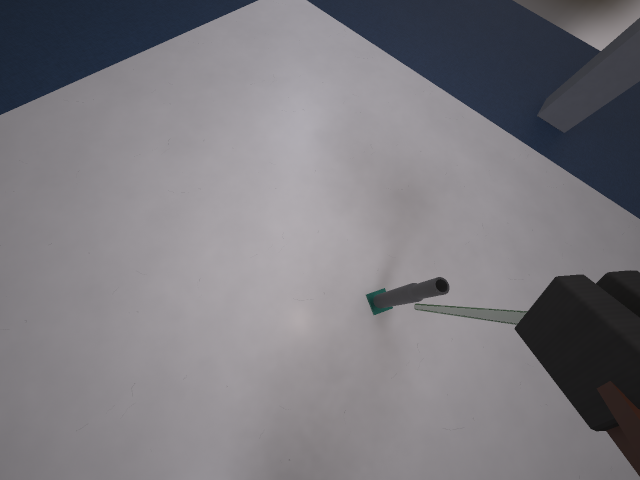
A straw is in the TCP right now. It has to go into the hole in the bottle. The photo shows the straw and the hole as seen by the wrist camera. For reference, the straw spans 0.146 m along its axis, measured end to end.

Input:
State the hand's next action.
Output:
Swing the straw's back end 4° toward the top of the picture and 12° to the far side, pivoting on its tip. Shift the straw 11.4 mm toward the top of the picture and 25.9 mm to the far side. Then guide it straight in.
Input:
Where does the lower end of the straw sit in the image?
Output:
(417, 306)
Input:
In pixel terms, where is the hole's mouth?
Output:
(441, 285)
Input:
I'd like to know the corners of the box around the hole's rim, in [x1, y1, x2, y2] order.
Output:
[435, 279, 447, 292]
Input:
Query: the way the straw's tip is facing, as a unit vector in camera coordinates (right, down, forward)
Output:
[0.06, 0.24, 0.97]
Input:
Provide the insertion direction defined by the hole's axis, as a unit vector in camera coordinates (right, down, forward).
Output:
[-0.14, 0.34, 0.93]
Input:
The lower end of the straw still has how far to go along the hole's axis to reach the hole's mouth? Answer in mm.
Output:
0.6 mm
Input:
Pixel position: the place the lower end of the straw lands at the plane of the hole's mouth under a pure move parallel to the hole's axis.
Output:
(416, 306)
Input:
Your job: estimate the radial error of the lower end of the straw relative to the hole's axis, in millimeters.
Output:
28.3 mm
